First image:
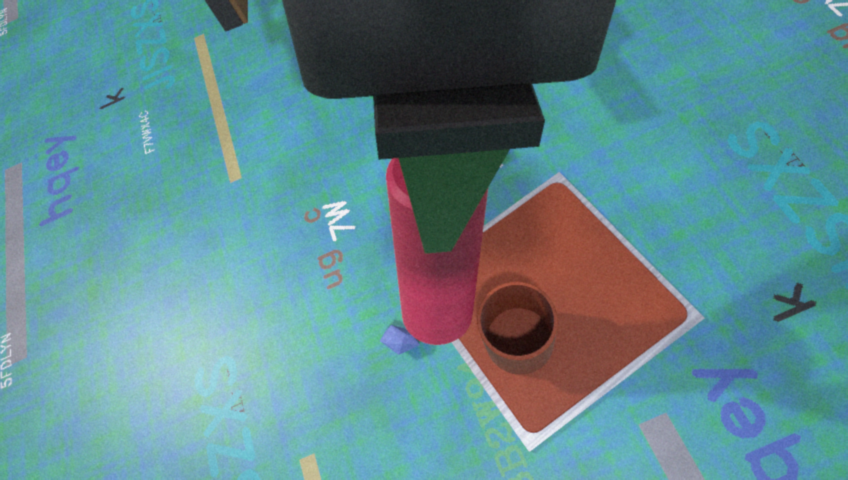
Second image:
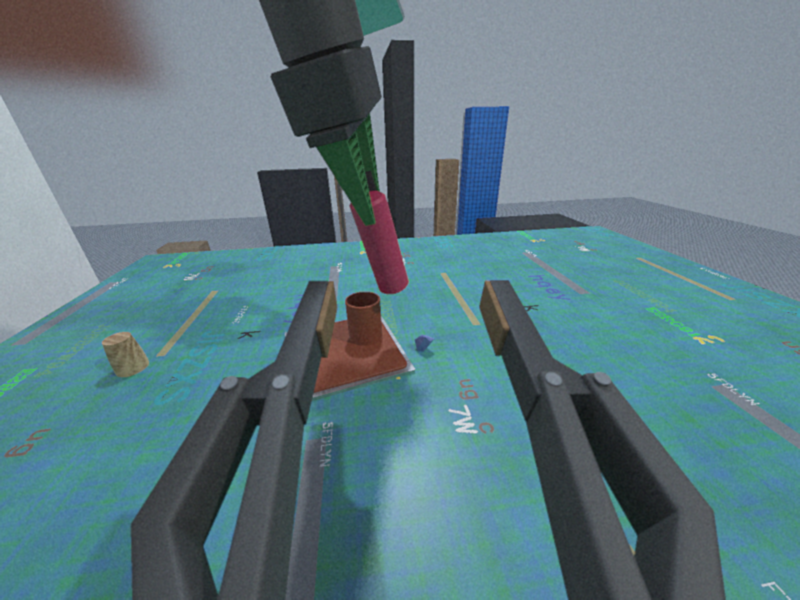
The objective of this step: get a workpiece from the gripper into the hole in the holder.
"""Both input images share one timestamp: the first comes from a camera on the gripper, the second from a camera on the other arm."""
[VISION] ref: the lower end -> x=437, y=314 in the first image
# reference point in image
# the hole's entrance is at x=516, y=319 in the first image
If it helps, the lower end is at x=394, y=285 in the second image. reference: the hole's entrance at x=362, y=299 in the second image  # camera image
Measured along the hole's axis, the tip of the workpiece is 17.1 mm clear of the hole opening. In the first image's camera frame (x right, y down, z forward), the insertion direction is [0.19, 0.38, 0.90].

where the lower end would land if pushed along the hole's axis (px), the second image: x=394, y=301
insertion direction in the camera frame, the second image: [0.02, 0.88, 0.48]
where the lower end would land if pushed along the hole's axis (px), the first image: x=443, y=323

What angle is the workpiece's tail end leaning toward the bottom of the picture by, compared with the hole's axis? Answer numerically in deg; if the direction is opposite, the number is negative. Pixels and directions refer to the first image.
-13

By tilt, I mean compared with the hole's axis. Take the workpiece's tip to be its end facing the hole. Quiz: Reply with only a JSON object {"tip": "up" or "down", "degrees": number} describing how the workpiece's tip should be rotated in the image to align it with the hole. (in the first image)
{"tip": "up", "degrees": 13}
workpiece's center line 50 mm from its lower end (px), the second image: x=379, y=239
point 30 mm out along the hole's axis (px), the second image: x=360, y=271
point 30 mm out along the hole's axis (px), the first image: x=514, y=300

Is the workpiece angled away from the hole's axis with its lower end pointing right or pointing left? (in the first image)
left

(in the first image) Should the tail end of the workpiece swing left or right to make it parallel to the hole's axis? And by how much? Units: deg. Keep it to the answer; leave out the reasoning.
left, 10°
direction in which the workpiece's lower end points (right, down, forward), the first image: [0.02, 0.59, 0.81]
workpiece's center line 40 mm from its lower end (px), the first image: x=437, y=261
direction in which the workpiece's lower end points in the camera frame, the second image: [0.23, 0.75, 0.61]

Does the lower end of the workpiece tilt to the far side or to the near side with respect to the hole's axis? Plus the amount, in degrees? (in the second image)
far side, 9°

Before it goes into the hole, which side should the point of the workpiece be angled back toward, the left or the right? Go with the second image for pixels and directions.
It should be angled back toward the left.
